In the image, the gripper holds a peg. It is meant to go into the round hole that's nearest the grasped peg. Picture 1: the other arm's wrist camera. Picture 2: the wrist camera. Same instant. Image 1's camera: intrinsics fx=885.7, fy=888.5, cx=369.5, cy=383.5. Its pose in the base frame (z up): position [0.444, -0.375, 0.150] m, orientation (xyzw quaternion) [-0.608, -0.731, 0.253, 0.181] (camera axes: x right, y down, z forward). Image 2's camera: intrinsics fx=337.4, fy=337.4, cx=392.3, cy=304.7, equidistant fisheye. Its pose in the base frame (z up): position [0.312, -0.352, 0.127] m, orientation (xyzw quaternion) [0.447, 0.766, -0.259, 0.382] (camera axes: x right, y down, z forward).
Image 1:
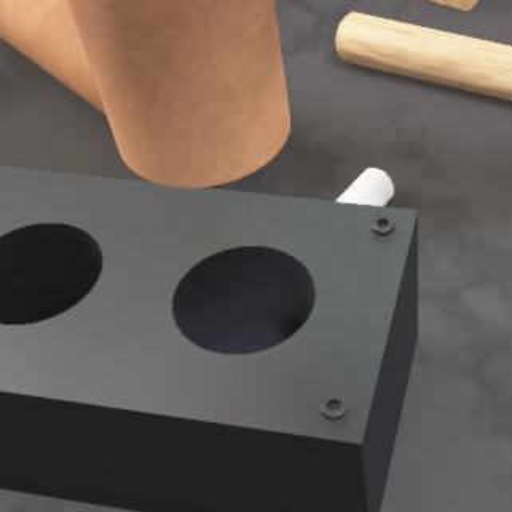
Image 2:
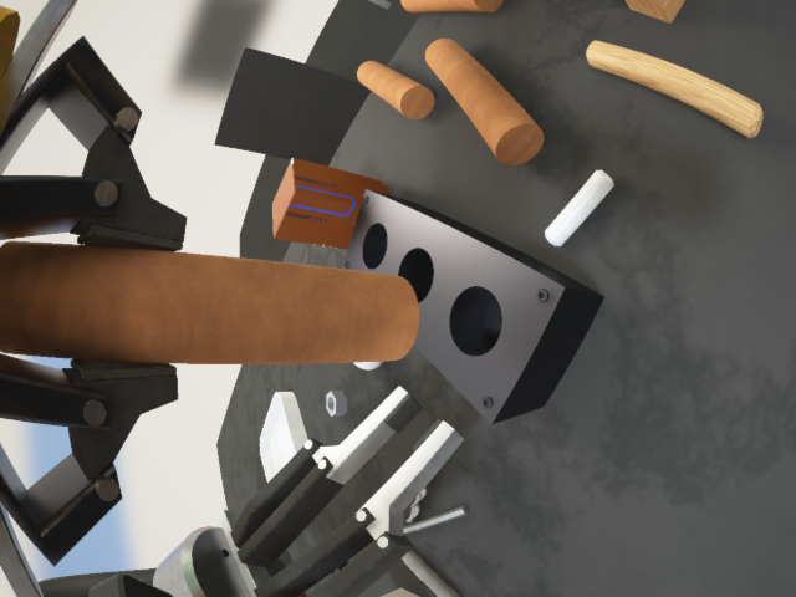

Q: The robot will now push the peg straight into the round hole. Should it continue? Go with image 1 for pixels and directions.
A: Yes. It's lined up and straight, so push it straight in.
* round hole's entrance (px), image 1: (243, 297)
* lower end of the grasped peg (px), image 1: (204, 128)
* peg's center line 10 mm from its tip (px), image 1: (189, 66)
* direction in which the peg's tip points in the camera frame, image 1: [0.04, 0.59, 0.81]
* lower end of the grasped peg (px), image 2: (392, 318)
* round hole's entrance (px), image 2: (474, 321)
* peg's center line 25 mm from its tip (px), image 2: (308, 314)
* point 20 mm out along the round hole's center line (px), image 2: (431, 319)
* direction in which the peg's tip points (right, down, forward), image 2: [0.82, 0.05, 0.57]
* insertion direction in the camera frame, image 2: [0.82, 0.06, 0.57]
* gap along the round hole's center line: 35 mm
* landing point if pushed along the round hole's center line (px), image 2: (474, 321)
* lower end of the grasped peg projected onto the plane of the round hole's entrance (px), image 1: (244, 297)
